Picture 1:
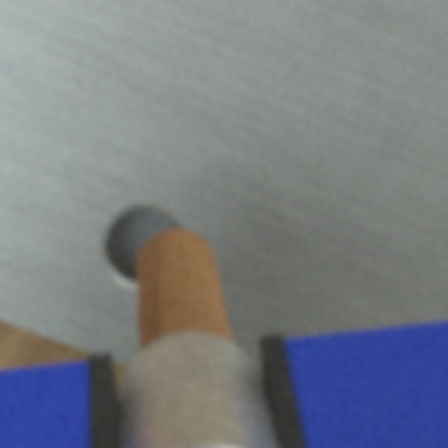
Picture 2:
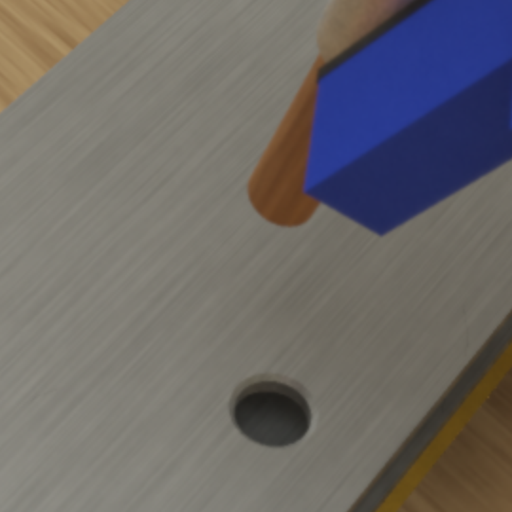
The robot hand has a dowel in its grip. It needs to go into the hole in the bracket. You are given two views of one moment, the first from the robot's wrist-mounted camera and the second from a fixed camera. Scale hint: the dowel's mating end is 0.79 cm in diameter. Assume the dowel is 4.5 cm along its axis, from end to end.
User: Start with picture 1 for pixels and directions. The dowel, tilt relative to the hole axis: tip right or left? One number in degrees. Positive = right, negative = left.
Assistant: +5
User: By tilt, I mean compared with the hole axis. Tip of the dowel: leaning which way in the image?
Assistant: Right
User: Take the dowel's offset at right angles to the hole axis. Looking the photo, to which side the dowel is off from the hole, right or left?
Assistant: Left
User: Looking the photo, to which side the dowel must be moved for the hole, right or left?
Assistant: Right
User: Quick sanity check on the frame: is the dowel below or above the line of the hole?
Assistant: Above
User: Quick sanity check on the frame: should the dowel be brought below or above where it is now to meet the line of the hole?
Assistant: Below
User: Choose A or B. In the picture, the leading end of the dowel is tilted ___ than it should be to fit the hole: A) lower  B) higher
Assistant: B
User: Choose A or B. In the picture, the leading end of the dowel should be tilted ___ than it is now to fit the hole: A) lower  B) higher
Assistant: A
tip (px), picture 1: (176, 265)
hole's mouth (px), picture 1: (143, 247)
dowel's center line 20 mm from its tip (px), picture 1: (186, 352)
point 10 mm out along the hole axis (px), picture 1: (152, 260)
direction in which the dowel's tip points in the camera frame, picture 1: [-0.01, -0.24, 0.97]
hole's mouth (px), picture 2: (273, 410)
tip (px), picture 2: (281, 196)
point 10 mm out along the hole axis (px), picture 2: (285, 365)
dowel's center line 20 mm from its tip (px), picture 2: (342, 94)
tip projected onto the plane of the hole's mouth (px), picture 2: (233, 405)
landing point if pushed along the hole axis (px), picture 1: (135, 209)
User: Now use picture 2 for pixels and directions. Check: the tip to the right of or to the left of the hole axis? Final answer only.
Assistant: left
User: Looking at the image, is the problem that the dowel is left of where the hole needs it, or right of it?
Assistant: It's left of it.
